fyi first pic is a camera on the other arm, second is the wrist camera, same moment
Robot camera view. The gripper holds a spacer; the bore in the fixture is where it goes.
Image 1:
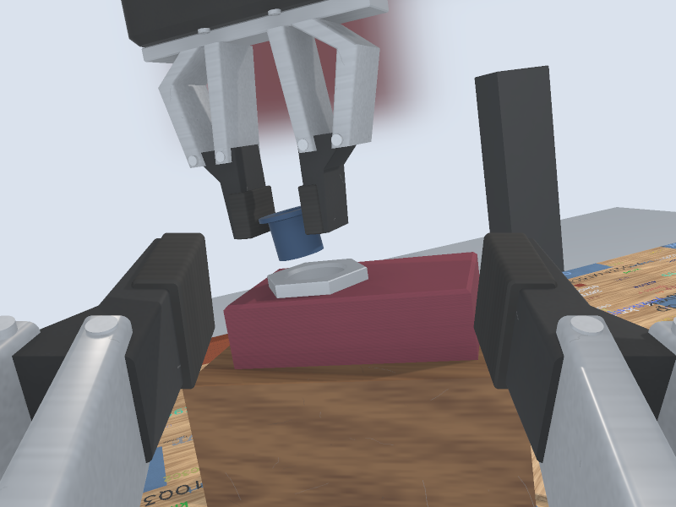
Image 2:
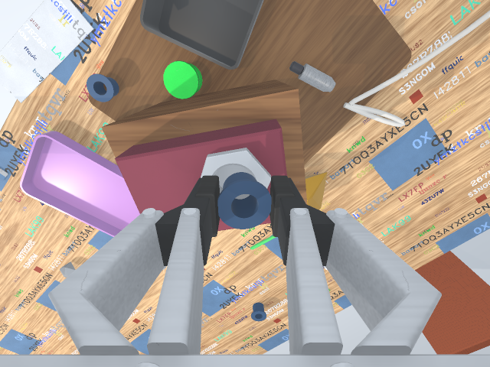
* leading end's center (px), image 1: (301, 254)
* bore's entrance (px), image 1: (315, 271)
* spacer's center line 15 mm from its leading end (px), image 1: (292, 221)
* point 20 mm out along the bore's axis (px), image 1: (308, 227)
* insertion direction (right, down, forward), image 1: [0.14, 0.97, 0.19]
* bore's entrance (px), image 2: (233, 185)
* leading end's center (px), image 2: (240, 188)
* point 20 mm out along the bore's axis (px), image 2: (231, 202)
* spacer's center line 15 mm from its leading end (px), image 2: (243, 201)
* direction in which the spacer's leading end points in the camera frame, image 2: [-0.12, -0.42, 0.90]
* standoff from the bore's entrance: 8.6 mm
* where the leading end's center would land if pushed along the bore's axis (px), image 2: (240, 182)
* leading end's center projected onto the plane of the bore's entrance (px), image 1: (304, 272)

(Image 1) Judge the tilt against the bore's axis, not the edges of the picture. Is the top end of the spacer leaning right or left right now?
Left

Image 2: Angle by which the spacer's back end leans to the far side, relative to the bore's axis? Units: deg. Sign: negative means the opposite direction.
-2
